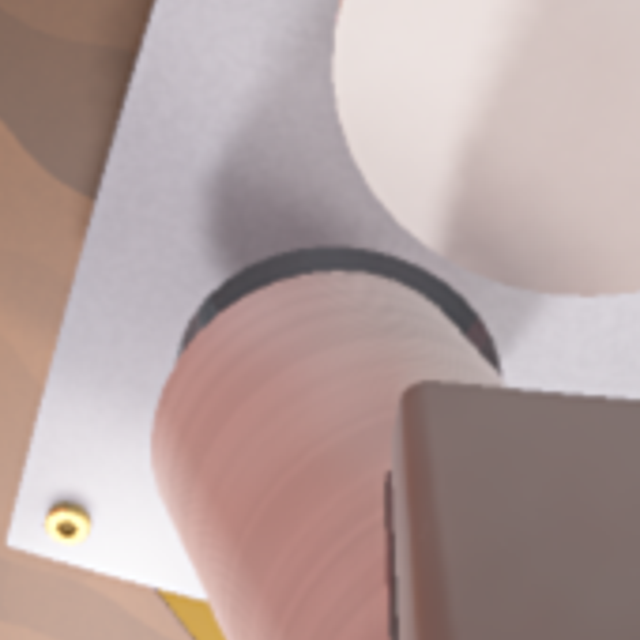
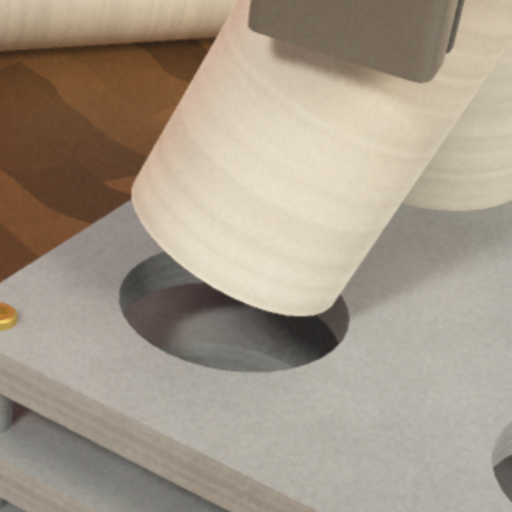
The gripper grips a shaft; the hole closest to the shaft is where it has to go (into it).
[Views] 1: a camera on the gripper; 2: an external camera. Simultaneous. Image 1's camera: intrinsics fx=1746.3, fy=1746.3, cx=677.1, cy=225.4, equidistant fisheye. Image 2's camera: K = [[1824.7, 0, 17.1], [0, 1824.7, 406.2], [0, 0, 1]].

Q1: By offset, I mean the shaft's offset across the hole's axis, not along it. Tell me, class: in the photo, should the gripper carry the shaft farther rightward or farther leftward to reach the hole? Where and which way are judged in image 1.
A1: It should carry it farther rightward.

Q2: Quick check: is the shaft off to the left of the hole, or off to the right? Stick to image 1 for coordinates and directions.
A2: It's off to the left.

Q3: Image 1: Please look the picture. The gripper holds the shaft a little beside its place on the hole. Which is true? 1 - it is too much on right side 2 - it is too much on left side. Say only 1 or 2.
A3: 2

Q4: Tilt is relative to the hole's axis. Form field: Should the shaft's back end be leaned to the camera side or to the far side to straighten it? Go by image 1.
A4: The back end should be leaned 10° to the far side.

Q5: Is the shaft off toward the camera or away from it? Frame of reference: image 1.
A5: toward

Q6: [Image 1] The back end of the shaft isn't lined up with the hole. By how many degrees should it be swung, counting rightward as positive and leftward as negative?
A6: -20°
